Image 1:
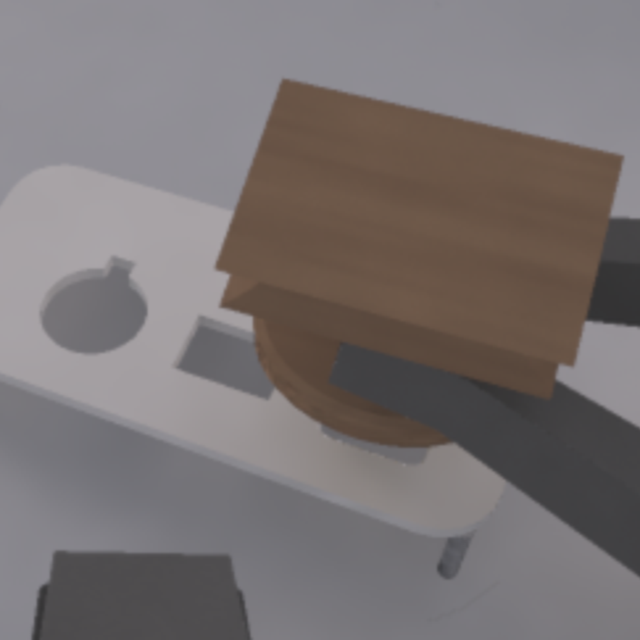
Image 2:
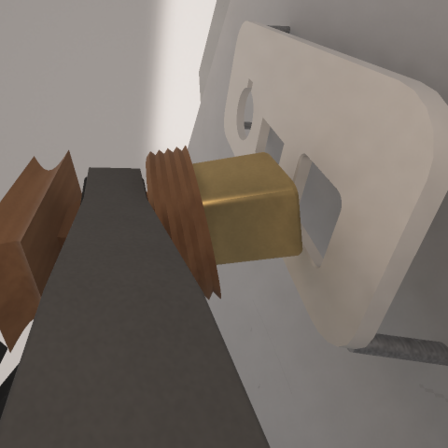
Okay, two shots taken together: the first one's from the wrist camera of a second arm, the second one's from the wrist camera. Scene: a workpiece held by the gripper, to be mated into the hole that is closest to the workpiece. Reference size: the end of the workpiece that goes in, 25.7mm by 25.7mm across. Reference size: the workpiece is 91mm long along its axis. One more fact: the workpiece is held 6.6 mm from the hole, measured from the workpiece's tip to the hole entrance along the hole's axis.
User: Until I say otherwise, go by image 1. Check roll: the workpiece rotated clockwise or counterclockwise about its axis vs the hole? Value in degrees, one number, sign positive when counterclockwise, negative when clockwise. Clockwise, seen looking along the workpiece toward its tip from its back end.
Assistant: 4

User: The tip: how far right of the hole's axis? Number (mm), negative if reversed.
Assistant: -3

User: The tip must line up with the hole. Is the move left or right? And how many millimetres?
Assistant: Right, 3 mm

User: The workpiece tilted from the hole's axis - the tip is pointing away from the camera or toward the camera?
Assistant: Away

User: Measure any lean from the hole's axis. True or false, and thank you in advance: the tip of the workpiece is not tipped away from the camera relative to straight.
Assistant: False
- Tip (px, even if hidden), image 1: (374, 388)
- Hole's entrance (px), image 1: (383, 407)
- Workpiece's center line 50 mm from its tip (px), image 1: (394, 308)
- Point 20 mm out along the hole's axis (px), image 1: (394, 360)
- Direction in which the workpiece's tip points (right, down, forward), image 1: [0.12, 0.36, 0.92]
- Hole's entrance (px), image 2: (308, 207)
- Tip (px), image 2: (283, 199)
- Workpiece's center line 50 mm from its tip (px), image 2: (133, 220)
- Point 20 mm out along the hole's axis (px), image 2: (243, 201)
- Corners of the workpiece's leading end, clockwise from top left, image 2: (266, 150), (297, 186), (303, 257), (272, 209)
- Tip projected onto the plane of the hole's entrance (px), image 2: (304, 201)
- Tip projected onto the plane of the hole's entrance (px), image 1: (371, 403)
